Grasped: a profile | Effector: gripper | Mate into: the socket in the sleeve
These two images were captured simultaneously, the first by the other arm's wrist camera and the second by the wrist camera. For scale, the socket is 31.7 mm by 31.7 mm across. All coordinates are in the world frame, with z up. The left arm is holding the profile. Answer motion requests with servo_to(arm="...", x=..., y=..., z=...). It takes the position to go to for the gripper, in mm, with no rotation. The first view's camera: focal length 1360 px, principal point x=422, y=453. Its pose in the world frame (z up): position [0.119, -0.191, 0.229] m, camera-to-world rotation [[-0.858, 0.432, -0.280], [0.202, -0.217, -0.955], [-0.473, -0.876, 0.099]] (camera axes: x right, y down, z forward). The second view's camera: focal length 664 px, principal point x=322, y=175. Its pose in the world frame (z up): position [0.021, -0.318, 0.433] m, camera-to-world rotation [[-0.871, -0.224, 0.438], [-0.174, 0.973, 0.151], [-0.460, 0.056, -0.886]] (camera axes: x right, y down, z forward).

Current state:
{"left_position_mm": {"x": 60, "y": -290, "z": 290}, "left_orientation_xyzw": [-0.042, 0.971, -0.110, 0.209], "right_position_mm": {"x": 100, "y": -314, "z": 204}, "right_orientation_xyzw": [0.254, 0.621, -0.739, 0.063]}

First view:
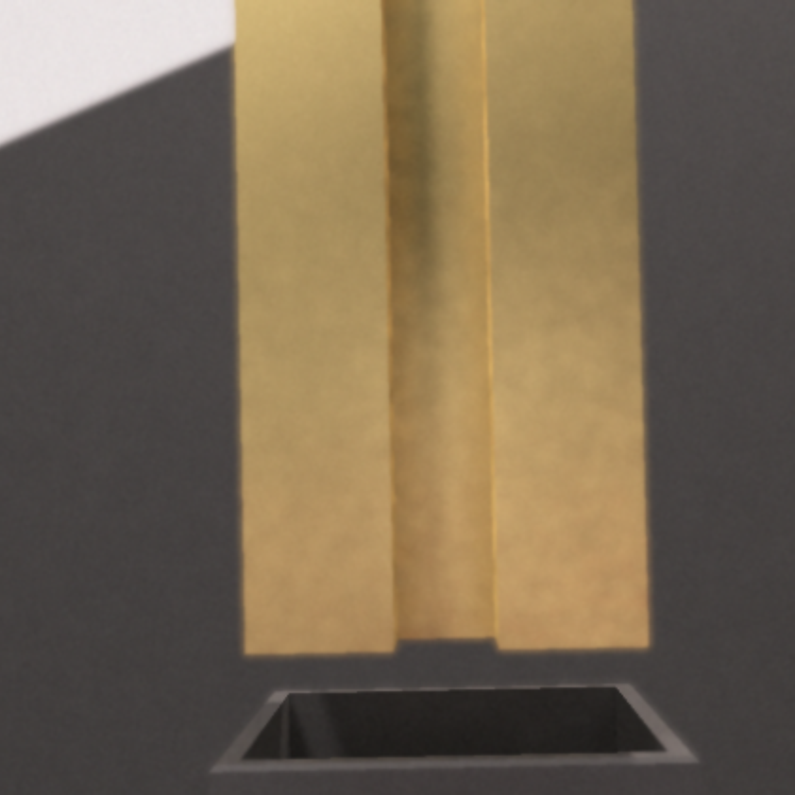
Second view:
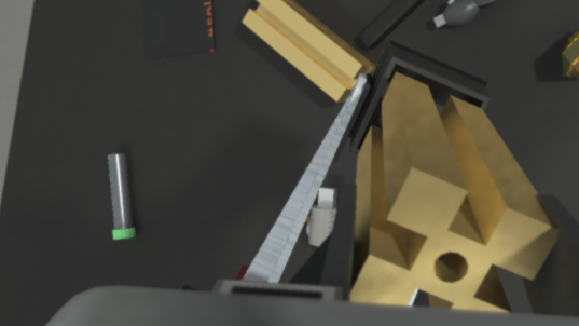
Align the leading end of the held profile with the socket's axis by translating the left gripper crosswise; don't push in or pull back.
servo_to(arm="left", x=60, y=-290, z=290)
